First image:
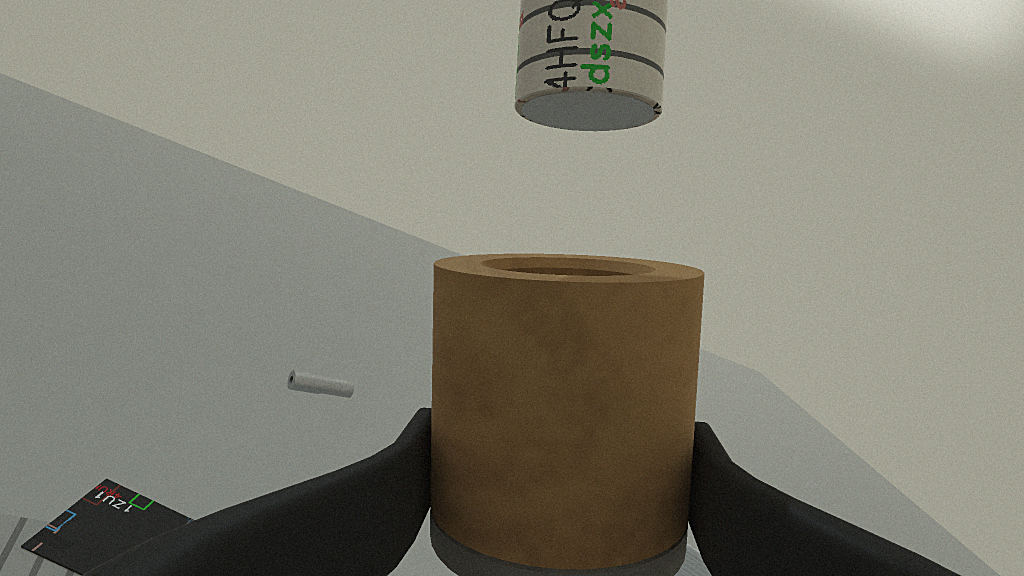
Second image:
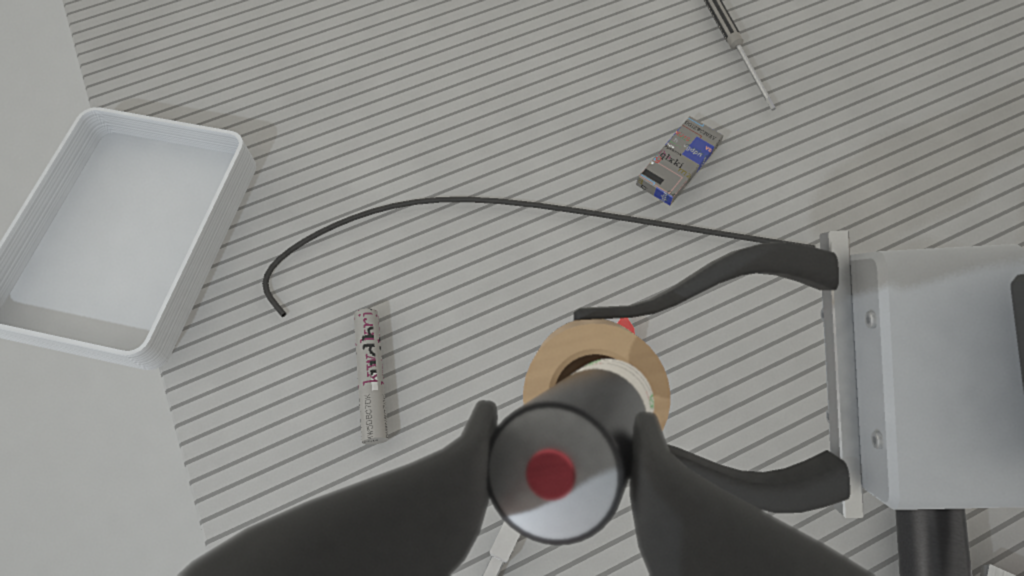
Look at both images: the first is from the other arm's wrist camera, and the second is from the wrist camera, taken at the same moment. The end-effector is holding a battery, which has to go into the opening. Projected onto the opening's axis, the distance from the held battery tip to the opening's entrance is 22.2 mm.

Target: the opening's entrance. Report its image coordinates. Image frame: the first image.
(567, 265)

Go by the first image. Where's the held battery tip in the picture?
(587, 113)

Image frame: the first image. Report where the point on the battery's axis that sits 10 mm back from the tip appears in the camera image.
(591, 44)

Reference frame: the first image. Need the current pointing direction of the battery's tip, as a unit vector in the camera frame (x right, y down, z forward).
[-0.06, 1.00, -0.04]

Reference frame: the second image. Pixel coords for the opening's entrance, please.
(596, 396)

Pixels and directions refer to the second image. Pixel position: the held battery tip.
(609, 402)

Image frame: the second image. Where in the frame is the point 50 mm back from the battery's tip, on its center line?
(575, 445)

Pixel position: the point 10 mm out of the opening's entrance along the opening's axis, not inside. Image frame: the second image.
(597, 402)

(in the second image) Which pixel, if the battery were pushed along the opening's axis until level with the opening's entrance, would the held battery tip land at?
(605, 389)

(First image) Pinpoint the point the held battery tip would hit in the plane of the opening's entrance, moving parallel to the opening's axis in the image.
(580, 267)

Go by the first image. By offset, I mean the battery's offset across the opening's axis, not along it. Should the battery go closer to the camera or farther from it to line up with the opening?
Farther

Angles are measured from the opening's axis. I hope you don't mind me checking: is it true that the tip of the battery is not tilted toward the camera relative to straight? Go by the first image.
No
